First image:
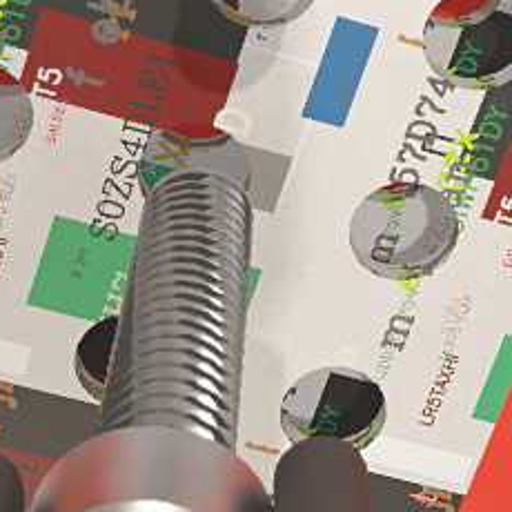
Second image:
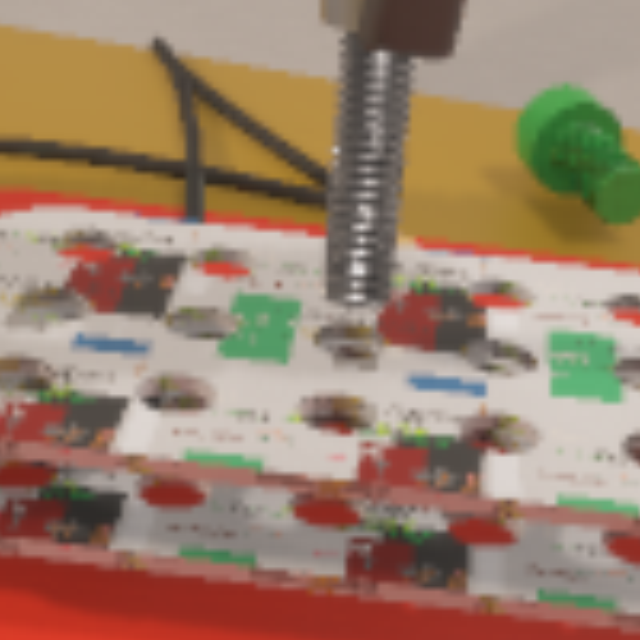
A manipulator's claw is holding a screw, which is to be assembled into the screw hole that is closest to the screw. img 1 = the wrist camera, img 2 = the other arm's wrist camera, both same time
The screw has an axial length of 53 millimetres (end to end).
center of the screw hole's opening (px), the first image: [194, 174]
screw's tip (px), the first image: [198, 213]
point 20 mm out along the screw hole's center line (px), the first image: [187, 277]
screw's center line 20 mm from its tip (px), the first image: [181, 329]
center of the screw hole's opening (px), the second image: [350, 340]
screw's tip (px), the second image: [355, 296]
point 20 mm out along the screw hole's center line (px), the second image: [361, 229]
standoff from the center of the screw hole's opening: 8.3 mm
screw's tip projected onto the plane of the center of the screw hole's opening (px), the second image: [351, 342]
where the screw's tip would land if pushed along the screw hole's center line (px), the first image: [200, 174]
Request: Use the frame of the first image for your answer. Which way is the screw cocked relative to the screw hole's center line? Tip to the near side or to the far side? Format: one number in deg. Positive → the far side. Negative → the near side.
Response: 0
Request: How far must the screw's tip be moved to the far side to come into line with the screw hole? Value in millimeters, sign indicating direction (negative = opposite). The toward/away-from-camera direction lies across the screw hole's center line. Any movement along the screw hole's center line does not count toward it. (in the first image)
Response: 0.1
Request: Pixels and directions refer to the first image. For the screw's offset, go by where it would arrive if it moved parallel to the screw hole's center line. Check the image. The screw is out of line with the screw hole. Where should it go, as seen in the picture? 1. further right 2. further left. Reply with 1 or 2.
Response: 2
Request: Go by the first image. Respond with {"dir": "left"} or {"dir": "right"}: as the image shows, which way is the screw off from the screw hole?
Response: {"dir": "right"}
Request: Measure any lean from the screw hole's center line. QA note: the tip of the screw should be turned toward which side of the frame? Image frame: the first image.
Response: Left
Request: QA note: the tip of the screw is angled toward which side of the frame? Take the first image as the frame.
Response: Right
